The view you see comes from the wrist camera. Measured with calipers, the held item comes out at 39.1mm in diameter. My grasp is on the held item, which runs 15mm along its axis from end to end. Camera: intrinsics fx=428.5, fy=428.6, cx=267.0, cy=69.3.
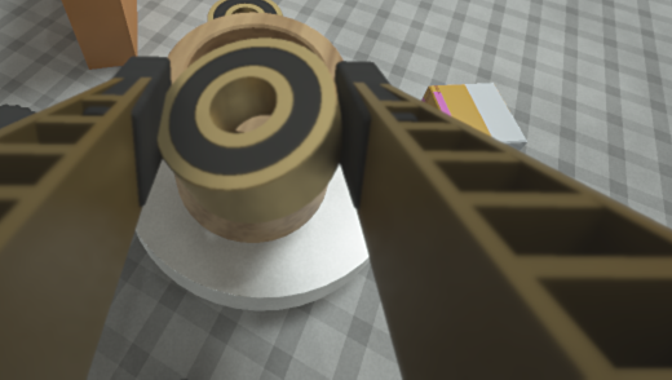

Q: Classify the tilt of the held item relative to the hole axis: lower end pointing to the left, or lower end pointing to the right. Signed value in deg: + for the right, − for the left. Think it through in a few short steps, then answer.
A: Lower end at [260, 141]
10 mm back along its center line: [249, 117]
If it were straight, that would be at [261, 116]
The difference has a component of 12.3 px to the left
At about 4.59 px/mm, that's 12.3 / 4.59 = 2.7 mm
Its back end leans asin(2.7 / 10) = 16° that way, so its lower end points to the right
So: 16
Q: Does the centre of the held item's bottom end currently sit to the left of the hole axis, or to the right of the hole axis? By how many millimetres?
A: right, 1.8 mm
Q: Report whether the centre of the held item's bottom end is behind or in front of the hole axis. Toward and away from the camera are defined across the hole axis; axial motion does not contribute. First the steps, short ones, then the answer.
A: Lower end at [260, 141], hole at [255, 72]
Gap along the axis ≈ 5.4 mm
Pushed straight in, it lands at [259, 153]
Its miss has a component of 80.2 px toward the viewer
Scale that way ≈ 3.04 px/mm
Offset = 80.2 / 3.04 = 26.4 mm
So: in front
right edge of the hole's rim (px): [325, 75]
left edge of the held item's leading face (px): [182, 150]
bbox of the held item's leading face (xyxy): [181, 77, 343, 223]
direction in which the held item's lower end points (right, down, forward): [0.23, 0.65, 0.72]
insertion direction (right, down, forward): [-0.04, 0.67, 0.74]
